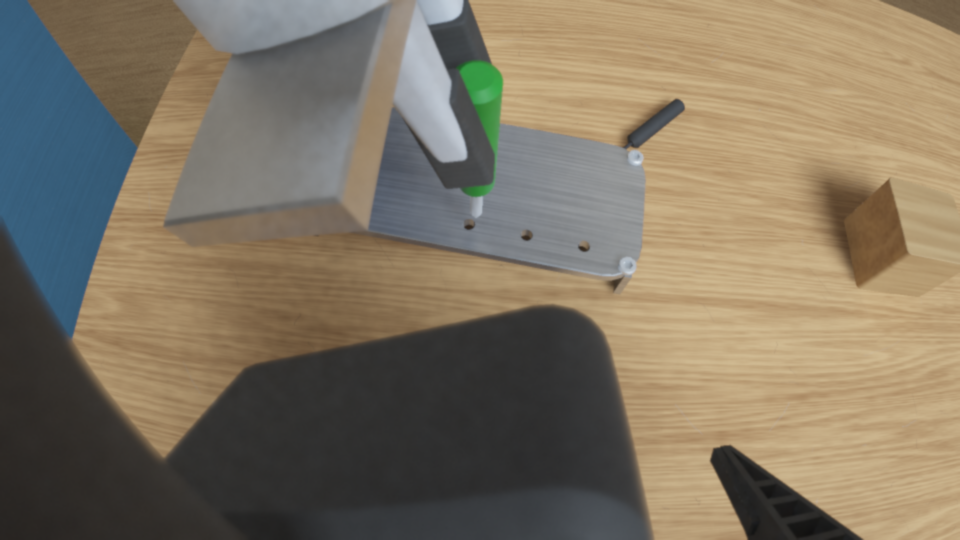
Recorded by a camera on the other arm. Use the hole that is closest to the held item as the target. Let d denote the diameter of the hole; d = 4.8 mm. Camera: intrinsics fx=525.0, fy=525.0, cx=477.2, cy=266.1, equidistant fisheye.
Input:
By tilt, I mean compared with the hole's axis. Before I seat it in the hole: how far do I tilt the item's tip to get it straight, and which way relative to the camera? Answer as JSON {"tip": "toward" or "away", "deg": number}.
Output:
{"tip": "toward", "deg": 10}

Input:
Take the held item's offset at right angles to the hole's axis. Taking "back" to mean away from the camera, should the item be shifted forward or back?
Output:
back

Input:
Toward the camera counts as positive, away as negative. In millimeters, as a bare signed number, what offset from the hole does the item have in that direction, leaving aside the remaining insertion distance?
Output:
1.1

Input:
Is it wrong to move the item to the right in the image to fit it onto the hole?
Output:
Yes

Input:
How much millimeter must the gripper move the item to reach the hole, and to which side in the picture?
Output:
2.7 mm to the left

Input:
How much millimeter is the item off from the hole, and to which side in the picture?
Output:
2.7 mm to the right
